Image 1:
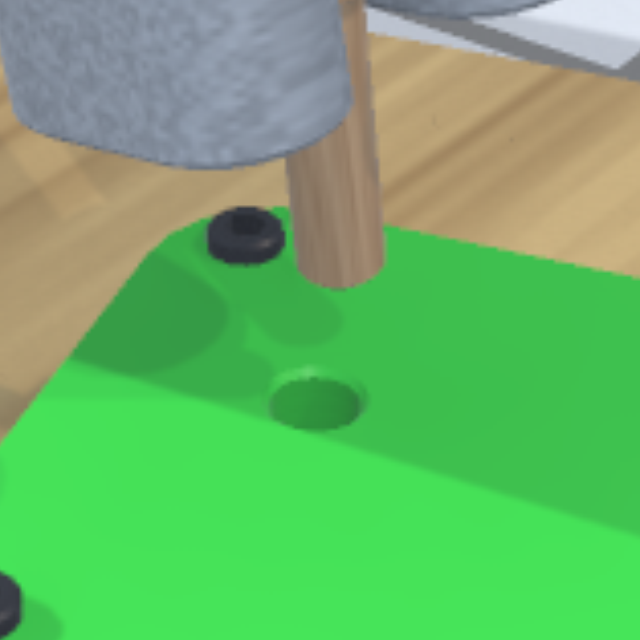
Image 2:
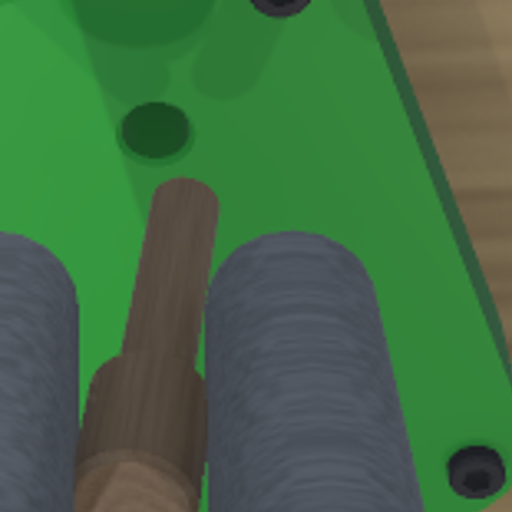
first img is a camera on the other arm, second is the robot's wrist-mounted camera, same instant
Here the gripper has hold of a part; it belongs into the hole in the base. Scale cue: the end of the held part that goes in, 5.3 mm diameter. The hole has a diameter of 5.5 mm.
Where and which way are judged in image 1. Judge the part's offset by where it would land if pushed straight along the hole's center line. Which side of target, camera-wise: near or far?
Far.
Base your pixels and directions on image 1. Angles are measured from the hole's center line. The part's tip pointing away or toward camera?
away
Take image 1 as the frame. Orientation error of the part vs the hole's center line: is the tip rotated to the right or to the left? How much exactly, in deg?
right, 5°
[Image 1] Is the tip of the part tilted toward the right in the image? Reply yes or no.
yes
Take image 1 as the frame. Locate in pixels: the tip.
(341, 267)
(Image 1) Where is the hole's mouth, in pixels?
(315, 398)
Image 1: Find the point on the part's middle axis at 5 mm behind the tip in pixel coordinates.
(335, 200)
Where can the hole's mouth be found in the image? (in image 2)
(155, 134)
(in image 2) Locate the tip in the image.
(186, 199)
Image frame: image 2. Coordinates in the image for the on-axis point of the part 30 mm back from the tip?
(132, 501)
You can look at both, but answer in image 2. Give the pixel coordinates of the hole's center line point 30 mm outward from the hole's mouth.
(158, 409)
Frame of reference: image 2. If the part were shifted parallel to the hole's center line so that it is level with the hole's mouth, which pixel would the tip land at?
(184, 133)
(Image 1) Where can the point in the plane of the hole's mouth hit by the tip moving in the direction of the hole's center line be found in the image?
(339, 381)
